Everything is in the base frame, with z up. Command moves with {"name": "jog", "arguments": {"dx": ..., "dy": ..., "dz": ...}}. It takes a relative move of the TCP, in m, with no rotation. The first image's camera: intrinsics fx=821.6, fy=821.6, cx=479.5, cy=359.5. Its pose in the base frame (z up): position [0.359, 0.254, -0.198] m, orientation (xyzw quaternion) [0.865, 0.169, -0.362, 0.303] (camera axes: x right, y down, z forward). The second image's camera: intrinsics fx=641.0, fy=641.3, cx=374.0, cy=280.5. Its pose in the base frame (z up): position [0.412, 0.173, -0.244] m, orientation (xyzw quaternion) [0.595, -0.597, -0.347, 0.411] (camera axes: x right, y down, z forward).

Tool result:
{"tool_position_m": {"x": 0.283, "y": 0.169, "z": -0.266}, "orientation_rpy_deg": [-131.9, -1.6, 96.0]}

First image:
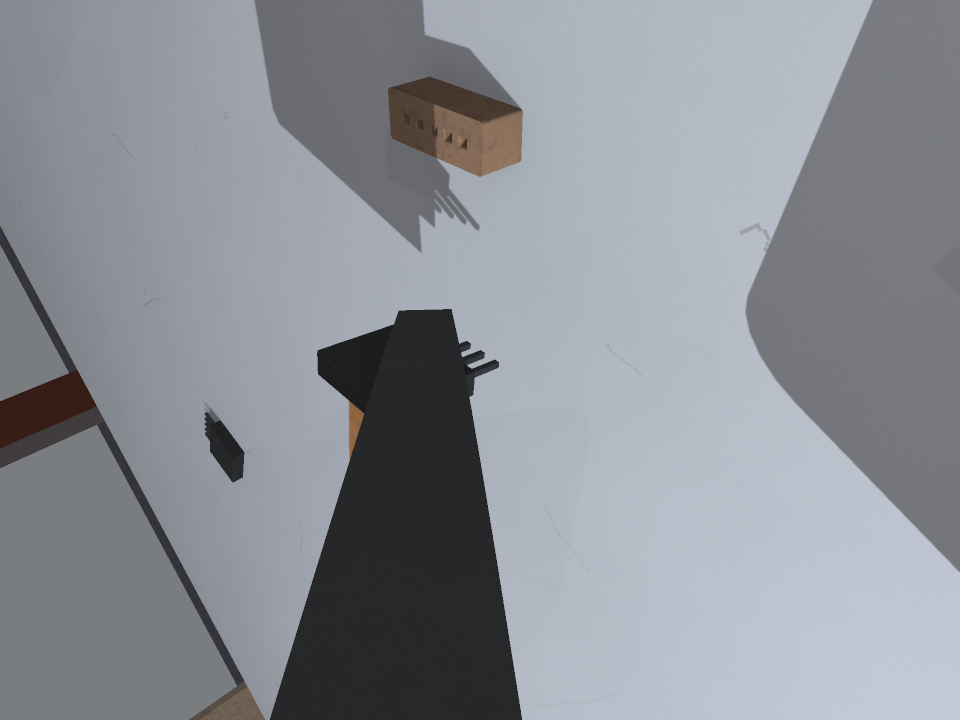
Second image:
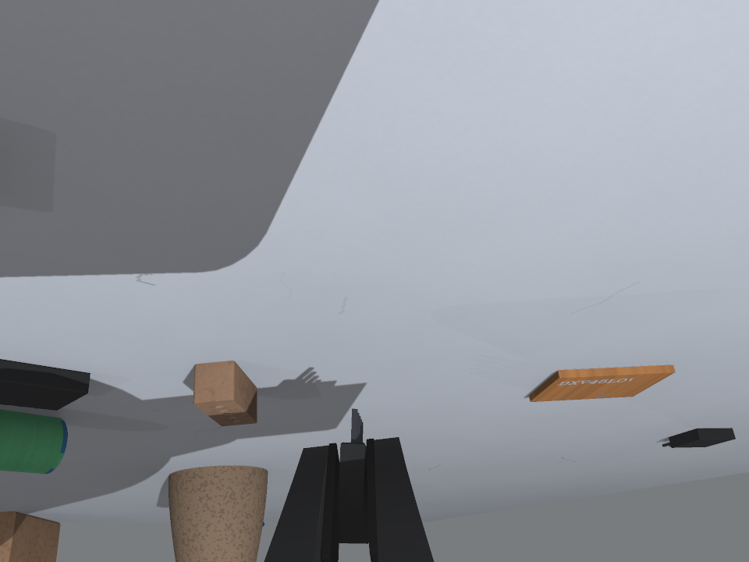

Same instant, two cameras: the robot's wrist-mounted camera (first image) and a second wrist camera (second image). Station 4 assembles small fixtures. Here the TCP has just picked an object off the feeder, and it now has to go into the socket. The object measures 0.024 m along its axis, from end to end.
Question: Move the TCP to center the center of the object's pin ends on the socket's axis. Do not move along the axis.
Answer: {"name": "jog", "arguments": {"dx": -0.019, "dy": 0.029, "dz": 0.000}}

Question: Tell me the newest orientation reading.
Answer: [-131.9, -1.6, 96.0]
